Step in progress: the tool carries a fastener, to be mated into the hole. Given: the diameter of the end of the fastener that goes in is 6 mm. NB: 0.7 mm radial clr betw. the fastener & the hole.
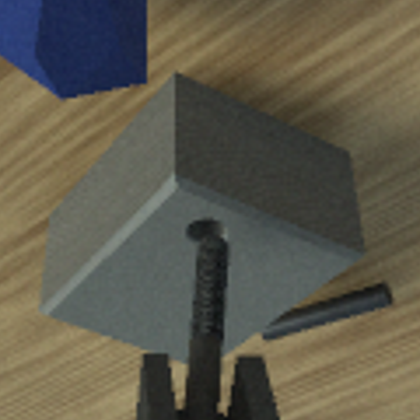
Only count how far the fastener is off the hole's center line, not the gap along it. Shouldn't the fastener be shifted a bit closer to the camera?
No
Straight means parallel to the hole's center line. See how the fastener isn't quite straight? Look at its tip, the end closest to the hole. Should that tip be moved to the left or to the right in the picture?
Left
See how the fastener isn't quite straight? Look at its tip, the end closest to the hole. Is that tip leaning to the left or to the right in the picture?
Right
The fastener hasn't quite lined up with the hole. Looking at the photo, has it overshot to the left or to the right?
It has overshot to the right.
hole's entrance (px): (206, 232)
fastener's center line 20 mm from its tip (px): (206, 335)
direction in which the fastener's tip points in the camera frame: [0.15, -0.75, 0.64]
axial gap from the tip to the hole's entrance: 4.9 mm
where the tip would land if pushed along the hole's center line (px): (213, 224)
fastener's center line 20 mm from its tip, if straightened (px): (216, 336)
